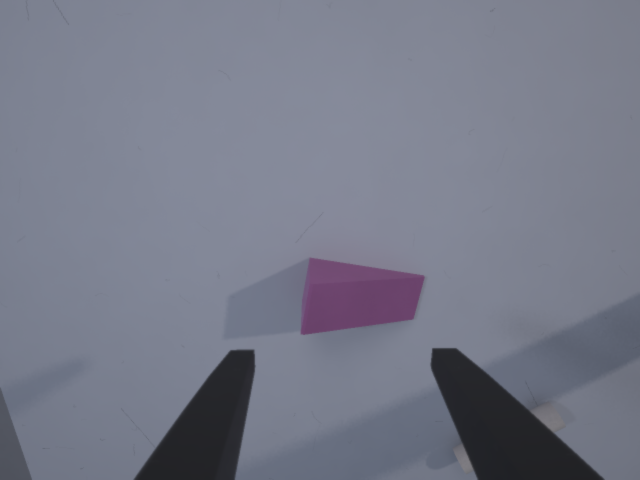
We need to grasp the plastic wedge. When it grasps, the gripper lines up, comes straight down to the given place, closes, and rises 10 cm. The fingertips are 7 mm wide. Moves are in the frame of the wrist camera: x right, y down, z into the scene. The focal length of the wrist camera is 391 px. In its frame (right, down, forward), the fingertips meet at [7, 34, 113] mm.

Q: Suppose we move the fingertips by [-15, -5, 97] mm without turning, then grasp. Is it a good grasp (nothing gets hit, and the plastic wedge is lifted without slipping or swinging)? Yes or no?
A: No
